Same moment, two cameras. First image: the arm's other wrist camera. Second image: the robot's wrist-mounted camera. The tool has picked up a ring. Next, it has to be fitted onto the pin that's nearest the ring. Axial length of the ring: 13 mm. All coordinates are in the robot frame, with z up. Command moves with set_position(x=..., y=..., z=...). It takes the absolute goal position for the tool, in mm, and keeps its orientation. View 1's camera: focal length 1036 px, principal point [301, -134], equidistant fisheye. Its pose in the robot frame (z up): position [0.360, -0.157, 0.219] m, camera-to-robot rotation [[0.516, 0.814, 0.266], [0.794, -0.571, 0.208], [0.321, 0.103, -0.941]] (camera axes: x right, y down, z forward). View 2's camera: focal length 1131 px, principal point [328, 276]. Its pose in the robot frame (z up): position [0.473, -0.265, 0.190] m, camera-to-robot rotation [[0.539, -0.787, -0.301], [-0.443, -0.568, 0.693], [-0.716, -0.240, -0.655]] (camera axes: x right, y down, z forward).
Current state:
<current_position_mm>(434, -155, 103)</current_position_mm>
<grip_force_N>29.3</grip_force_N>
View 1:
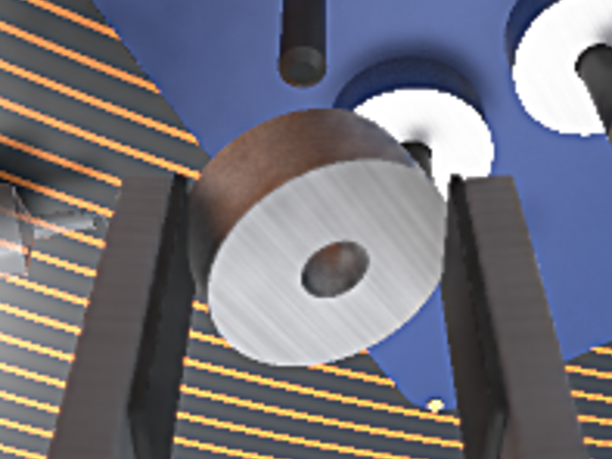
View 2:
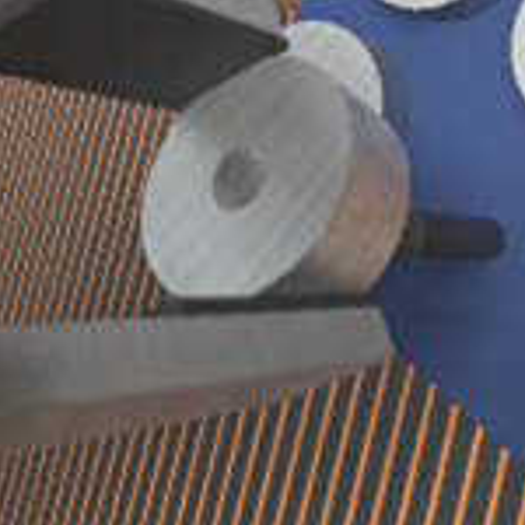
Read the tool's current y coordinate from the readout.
-155 mm
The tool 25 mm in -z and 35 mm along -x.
set_position(x=399, y=-155, z=78)
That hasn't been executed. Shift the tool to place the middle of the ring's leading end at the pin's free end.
set_position(x=432, y=-141, z=73)
